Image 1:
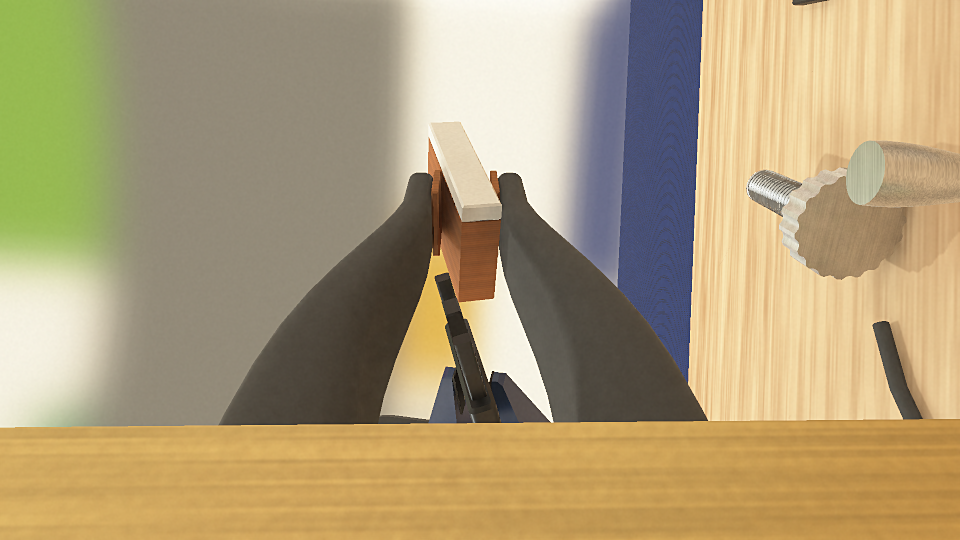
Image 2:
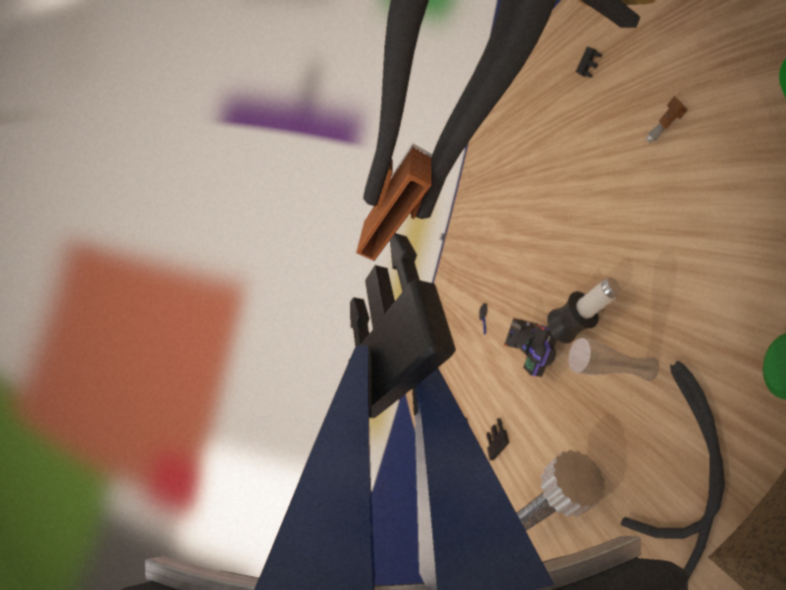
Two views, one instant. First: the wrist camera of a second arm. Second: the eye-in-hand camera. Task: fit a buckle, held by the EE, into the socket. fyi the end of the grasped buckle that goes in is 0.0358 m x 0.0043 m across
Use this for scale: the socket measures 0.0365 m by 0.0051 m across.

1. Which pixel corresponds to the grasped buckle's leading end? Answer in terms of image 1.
[451, 306]
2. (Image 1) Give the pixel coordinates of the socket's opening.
[457, 249]
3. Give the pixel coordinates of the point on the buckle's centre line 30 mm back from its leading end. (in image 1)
[475, 386]
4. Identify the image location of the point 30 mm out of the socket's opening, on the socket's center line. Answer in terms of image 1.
[453, 342]
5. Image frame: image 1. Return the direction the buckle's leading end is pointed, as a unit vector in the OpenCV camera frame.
[-0.21, -0.81, -0.55]
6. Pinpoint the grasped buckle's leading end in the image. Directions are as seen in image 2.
[375, 272]
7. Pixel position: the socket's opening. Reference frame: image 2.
[389, 222]
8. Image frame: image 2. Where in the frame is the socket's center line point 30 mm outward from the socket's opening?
[378, 289]
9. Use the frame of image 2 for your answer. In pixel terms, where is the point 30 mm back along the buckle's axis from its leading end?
[392, 361]
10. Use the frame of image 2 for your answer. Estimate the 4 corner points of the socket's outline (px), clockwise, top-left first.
[410, 179], [424, 187], [372, 258], [360, 253]
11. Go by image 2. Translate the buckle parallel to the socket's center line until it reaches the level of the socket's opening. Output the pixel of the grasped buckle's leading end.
[383, 230]
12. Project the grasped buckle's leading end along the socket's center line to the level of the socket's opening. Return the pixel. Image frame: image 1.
[453, 240]
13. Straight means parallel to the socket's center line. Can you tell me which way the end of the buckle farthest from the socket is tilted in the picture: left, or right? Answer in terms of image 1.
Right
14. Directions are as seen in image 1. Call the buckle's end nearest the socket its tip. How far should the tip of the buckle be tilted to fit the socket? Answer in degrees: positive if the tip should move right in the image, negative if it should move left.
+15°
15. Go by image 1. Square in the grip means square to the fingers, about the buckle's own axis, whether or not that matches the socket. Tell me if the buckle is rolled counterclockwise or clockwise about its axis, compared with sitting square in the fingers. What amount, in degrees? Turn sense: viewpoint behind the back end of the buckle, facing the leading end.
clockwise, 26 degrees
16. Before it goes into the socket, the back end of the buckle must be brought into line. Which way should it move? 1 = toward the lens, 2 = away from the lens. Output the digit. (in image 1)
2
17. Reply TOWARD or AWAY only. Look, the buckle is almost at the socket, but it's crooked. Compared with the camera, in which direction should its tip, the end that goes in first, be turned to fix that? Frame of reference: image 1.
TOWARD
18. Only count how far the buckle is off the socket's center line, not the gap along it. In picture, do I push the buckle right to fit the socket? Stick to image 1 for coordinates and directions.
Yes
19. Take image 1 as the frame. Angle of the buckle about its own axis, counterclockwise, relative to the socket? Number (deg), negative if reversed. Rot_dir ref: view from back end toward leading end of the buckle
0
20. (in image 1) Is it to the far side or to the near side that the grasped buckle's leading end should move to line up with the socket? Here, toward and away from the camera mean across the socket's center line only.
near side
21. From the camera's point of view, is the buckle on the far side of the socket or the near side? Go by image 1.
The far side
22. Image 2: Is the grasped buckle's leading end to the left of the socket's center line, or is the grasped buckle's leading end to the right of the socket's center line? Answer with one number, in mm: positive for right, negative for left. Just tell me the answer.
-1.6
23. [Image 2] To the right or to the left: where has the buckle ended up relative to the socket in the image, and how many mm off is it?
To the left, 1.6 mm
